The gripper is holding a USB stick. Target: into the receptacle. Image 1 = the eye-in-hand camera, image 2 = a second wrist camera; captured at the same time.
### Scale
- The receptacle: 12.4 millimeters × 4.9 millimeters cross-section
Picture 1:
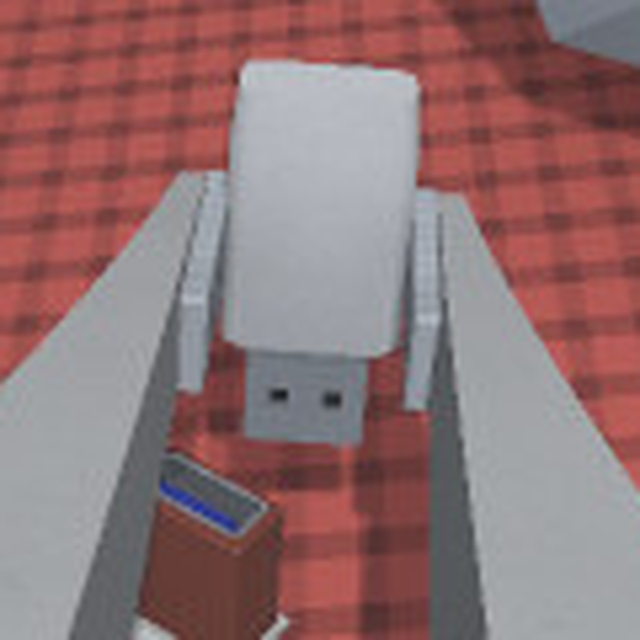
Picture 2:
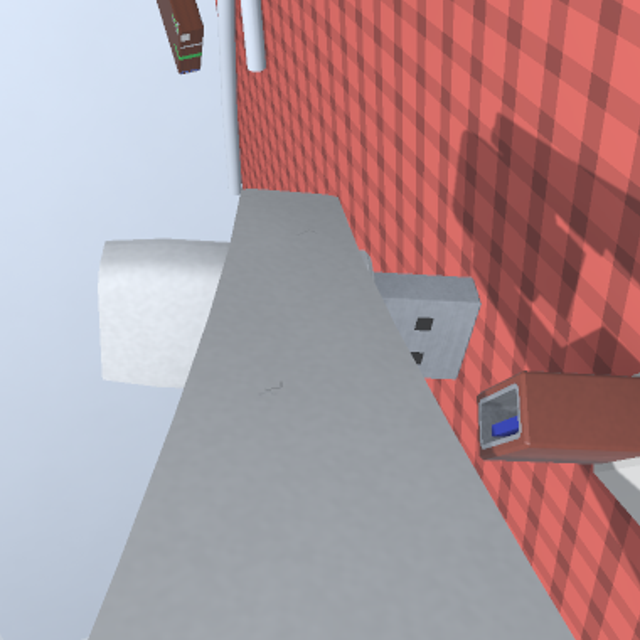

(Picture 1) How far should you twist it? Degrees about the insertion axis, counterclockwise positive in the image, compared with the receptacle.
-32.2
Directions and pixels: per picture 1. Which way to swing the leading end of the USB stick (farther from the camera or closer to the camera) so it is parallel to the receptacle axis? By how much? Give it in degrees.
Closer, 0.2 deg
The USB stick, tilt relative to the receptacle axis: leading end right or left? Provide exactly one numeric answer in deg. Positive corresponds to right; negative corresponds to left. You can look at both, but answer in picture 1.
0.4
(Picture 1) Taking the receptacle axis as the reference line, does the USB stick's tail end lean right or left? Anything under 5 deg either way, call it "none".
none
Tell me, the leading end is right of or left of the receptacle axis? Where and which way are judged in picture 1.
Right
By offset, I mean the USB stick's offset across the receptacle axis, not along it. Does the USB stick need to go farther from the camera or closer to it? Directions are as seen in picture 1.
Closer to the camera, by 3.9 mm.
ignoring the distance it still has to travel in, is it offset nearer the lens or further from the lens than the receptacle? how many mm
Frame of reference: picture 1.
further from the lens, 3.9 mm
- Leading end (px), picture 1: [302, 429]
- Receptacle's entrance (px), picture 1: [200, 493]
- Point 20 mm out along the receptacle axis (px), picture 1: [210, 328]
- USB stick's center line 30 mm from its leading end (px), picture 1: [322, 173]
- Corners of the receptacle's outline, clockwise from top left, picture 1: [138, 480], [169, 455], [264, 506], [234, 534]
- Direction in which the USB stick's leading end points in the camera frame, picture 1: [-0.08, 0.92, 0.38]
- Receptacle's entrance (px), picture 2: [498, 417]
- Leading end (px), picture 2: [465, 329]
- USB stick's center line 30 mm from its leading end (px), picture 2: [197, 316]
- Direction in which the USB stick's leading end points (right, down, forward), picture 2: [0.99, 0.06, 0.13]
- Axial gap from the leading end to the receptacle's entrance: 5.5 mm
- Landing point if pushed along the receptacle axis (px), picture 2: [512, 332]
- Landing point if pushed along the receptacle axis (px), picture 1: [299, 472]
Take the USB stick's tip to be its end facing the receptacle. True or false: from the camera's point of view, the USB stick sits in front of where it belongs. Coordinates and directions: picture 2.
True
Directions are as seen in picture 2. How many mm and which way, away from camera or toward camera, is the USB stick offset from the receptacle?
4.1 mm toward the camera.
